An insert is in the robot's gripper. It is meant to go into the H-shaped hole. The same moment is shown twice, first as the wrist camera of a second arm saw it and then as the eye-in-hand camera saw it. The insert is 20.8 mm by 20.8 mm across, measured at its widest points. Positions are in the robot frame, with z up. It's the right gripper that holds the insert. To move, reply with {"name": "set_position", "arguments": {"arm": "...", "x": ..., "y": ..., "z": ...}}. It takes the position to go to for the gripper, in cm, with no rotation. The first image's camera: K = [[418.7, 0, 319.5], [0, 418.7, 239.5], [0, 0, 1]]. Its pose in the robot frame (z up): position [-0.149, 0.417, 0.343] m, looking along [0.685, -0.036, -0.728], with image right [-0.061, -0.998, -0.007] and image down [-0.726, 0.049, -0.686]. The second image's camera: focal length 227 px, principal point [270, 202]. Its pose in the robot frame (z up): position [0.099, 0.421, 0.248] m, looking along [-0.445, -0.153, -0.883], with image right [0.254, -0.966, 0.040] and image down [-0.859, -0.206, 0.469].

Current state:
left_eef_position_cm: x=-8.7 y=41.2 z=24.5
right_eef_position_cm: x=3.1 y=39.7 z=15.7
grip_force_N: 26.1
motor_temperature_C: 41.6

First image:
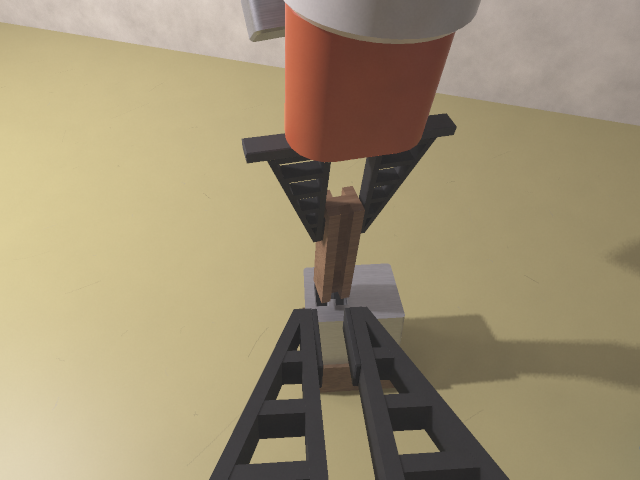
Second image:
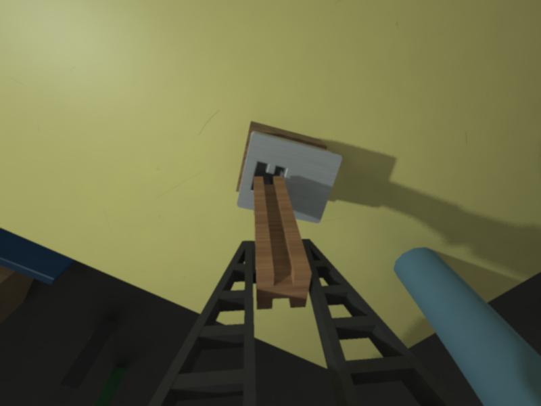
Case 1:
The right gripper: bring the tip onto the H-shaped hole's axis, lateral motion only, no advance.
{"name": "set_position", "arguments": {"arm": "right", "x": 3.6, "y": 39.7, "z": 15.6}}
